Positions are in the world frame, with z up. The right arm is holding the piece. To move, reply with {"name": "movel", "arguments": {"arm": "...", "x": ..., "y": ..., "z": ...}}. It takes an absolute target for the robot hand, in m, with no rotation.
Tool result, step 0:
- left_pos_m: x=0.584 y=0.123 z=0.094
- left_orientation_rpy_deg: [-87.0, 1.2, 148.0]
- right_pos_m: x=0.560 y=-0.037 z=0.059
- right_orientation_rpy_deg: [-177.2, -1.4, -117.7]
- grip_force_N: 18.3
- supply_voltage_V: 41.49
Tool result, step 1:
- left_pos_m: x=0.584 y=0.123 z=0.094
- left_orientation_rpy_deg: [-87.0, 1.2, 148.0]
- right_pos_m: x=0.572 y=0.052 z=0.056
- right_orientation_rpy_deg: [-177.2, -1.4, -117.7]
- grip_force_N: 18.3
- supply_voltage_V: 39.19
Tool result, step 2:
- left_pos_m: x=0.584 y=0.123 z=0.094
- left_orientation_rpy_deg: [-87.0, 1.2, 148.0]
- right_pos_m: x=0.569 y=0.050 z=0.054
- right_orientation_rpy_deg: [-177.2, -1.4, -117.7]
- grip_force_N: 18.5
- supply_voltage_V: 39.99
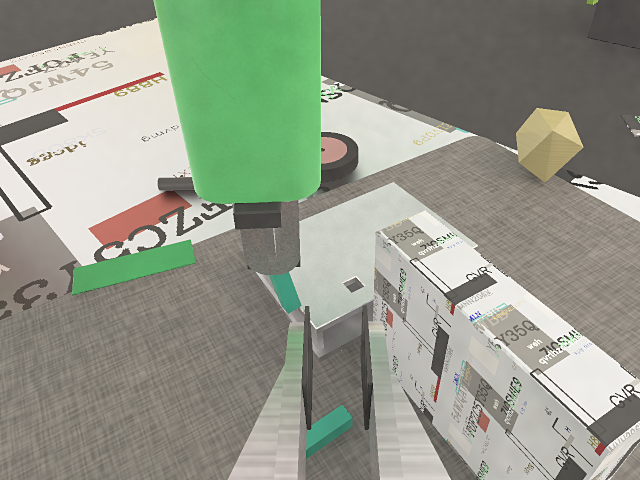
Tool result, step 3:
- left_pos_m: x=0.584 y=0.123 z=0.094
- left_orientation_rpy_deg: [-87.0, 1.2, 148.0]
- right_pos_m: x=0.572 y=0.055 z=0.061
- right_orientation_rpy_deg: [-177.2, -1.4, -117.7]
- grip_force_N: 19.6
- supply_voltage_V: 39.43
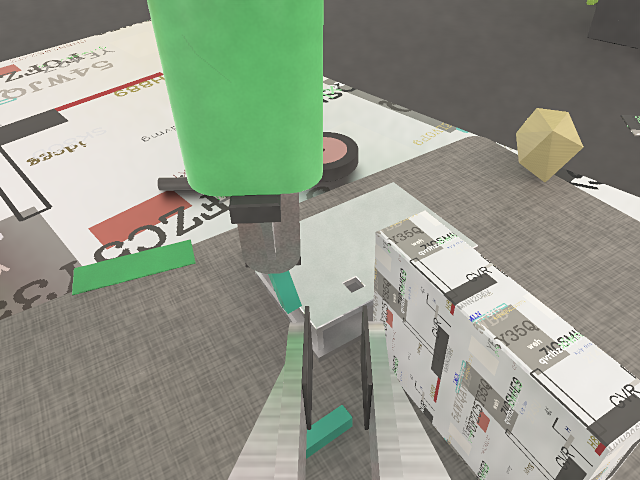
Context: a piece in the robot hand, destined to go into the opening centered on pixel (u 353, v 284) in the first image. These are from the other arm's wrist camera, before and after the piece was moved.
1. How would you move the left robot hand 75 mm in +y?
{"name": "movel", "arguments": {"arm": "left", "x": 0.584, "y": 0.198, "z": 0.094}}
